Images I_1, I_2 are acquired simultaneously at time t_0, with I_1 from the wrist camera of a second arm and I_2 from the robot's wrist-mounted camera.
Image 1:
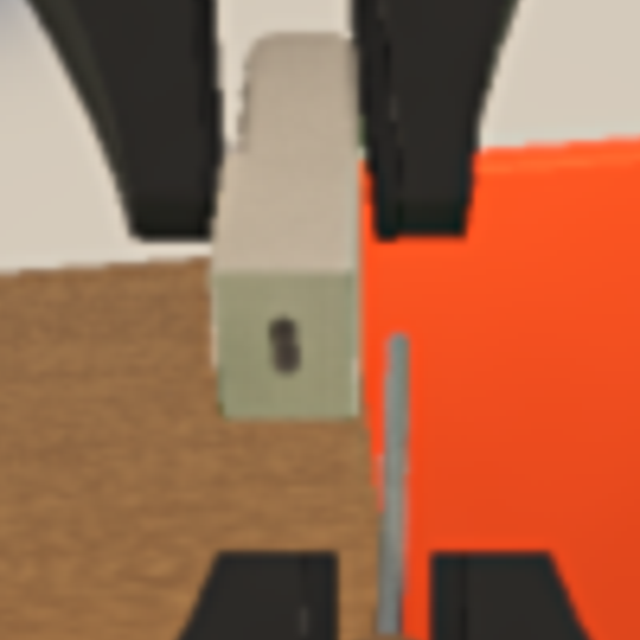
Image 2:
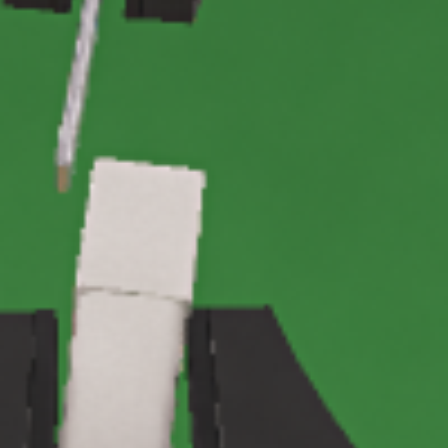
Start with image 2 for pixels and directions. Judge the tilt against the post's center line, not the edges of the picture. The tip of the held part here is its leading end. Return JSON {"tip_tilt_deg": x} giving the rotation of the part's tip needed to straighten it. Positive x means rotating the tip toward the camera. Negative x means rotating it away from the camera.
{"tip_tilt_deg": 2}
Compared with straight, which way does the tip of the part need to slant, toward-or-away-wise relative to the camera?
Toward the camera
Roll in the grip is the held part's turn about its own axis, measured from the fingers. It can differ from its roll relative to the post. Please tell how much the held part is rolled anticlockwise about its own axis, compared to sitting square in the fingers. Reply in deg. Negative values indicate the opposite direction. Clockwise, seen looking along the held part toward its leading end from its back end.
-5
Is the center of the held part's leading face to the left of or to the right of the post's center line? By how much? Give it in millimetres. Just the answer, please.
9 mm right
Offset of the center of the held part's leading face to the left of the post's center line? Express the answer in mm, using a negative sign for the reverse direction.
-9
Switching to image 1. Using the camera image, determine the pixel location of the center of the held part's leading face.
(284, 346)
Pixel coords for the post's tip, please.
(398, 358)
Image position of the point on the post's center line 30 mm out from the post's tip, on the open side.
(405, 167)
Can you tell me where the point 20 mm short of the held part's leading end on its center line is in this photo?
(296, 209)
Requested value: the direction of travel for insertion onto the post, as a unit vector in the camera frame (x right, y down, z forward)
[-0.02, 0.65, -0.76]
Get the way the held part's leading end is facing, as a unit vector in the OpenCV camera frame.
[-0.02, 0.68, -0.73]
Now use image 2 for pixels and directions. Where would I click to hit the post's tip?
(61, 178)
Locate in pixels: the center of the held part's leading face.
(144, 209)
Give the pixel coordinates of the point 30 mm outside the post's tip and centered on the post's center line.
(19, 420)
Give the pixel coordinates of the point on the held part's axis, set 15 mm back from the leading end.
(129, 323)
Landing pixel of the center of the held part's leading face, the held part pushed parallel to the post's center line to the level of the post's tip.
(146, 192)
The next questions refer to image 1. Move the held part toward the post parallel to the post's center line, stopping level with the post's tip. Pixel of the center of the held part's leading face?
(283, 363)
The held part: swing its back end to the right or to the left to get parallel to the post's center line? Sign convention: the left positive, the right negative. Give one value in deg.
-1
